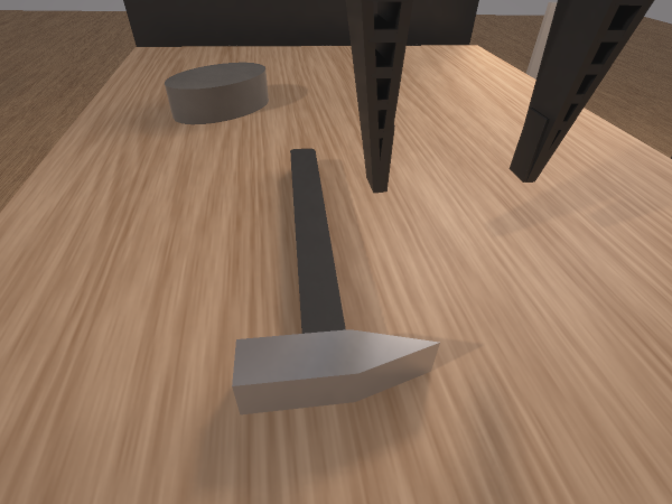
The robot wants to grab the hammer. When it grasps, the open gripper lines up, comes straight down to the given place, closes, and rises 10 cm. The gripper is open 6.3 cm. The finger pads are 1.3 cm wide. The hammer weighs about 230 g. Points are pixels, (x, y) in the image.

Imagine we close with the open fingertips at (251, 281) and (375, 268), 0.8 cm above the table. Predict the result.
It's held firmly, and lifts cleanly.
